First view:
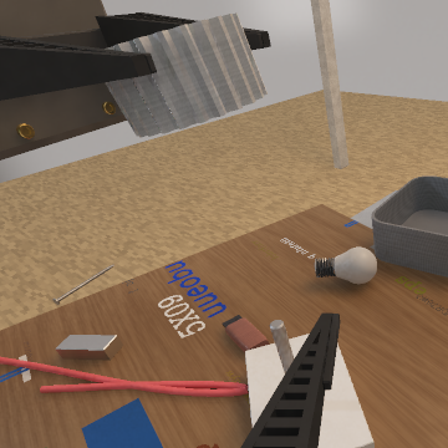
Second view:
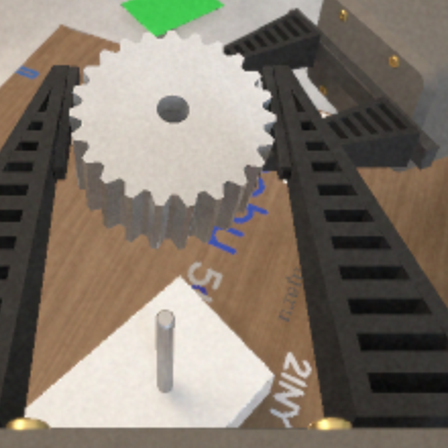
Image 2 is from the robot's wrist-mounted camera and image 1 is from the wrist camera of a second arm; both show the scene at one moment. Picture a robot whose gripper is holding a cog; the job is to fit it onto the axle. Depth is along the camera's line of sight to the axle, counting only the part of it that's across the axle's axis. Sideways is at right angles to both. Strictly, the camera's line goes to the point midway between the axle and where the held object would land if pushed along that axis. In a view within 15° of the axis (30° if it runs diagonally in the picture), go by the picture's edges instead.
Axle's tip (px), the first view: (276,323)
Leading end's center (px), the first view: (204,112)
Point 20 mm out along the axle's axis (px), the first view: (265,288)
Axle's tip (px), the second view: (165,318)
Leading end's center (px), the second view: (166,159)
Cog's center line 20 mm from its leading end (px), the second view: (172,115)
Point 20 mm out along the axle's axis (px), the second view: (165,289)
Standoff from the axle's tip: 91.4 mm
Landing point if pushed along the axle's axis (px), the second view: (165,328)
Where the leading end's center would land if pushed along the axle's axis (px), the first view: (270,321)
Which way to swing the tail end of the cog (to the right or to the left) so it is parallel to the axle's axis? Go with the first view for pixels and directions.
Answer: Right
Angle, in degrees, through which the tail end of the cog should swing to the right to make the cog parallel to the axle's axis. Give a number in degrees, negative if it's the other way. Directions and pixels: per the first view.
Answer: 9
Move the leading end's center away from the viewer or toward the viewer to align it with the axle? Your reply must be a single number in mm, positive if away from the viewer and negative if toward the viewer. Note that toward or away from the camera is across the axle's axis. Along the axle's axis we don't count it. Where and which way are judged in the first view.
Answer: -2.4
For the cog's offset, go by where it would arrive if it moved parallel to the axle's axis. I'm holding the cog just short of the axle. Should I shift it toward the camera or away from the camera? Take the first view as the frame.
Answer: I should shift it toward the camera.
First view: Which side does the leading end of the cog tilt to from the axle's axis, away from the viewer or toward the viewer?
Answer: Toward
